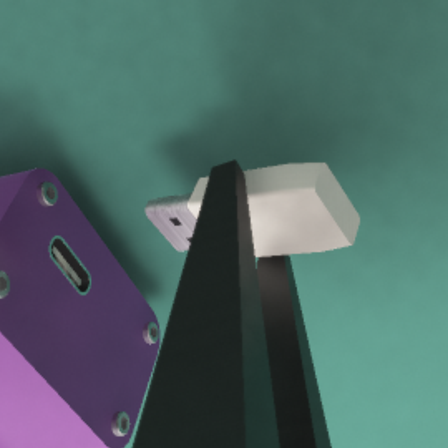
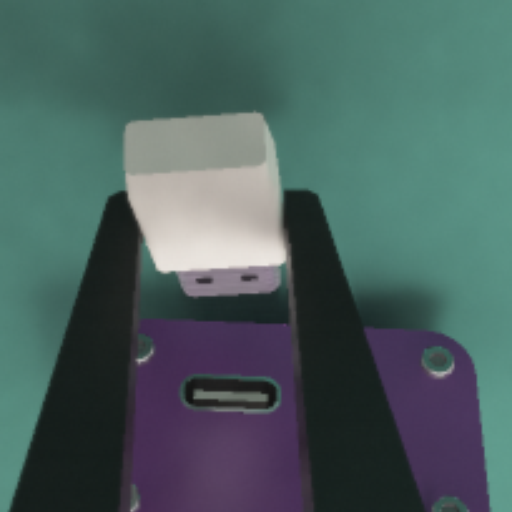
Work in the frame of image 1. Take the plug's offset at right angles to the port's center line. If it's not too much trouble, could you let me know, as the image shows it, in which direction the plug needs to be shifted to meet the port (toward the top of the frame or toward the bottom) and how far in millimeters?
Toward the bottom of the frame, 4.5 mm
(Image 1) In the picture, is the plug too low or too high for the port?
It's too high in the picture.
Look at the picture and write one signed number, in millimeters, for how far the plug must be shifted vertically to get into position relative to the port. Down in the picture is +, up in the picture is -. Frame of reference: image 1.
+4.5 mm
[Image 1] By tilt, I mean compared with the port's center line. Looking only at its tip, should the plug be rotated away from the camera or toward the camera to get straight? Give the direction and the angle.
Toward the camera, 12.0°
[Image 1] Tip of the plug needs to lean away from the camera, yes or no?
No
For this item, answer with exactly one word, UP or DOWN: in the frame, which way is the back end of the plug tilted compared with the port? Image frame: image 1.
DOWN
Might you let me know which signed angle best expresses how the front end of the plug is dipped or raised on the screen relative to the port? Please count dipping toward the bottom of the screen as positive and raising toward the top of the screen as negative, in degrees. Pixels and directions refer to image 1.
-2.6°
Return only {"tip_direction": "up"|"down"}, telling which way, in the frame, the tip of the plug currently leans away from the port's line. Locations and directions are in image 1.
{"tip_direction": "up"}
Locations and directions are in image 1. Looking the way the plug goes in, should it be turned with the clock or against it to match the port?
With it
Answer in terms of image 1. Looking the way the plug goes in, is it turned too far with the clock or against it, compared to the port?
Against it
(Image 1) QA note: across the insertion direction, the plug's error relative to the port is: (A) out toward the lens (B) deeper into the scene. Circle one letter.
B
